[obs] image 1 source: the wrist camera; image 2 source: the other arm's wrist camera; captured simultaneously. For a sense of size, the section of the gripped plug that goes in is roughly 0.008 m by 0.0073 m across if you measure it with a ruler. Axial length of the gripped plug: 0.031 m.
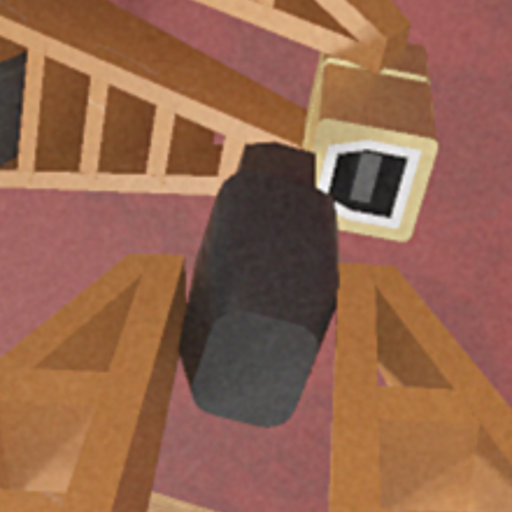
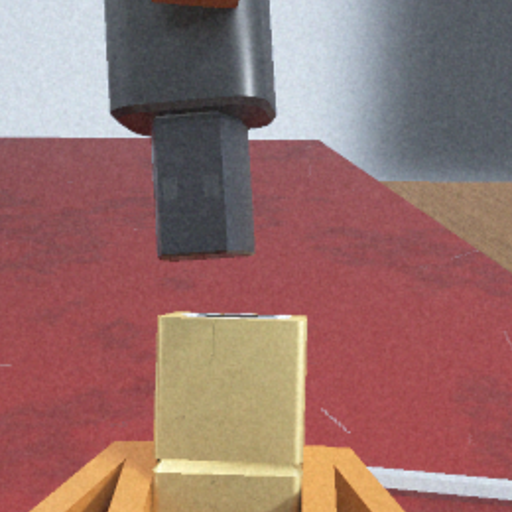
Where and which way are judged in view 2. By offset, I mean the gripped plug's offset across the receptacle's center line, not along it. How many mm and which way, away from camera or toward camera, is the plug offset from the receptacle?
10 mm toward the camera.
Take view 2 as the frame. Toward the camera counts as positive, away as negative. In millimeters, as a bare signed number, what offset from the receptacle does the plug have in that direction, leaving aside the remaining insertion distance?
10
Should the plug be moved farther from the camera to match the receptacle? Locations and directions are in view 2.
Yes
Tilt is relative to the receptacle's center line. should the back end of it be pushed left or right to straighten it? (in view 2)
right
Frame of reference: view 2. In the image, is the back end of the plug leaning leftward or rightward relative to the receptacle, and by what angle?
Leftward, 5°
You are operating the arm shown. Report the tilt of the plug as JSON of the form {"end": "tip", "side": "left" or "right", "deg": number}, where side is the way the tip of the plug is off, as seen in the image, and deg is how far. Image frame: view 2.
{"end": "tip", "side": "right", "deg": 5}
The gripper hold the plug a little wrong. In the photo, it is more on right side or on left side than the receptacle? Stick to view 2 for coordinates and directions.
Left side
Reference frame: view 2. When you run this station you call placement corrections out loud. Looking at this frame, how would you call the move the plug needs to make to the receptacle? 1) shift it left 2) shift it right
2
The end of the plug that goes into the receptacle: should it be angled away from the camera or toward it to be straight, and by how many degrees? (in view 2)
Away from the camera, 2°
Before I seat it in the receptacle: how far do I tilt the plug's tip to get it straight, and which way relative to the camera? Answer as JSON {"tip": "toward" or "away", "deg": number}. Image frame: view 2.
{"tip": "away", "deg": 2}
